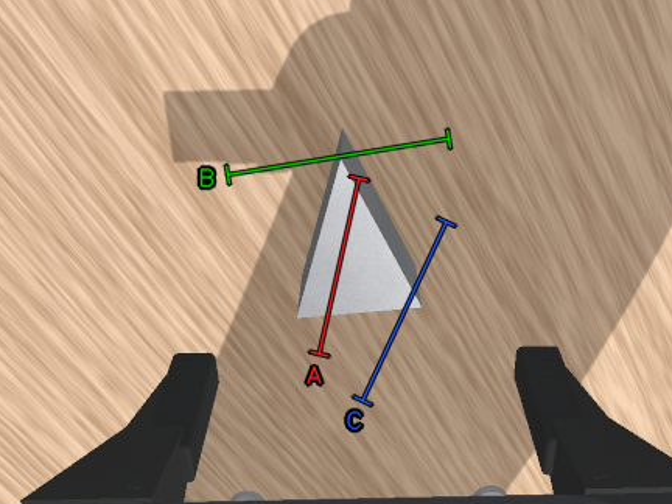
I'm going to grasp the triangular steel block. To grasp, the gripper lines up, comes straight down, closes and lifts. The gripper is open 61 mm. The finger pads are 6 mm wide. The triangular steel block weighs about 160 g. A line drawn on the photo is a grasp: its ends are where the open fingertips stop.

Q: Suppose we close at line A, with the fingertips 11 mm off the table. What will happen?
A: A finger hits the triangular steel block on the way in.
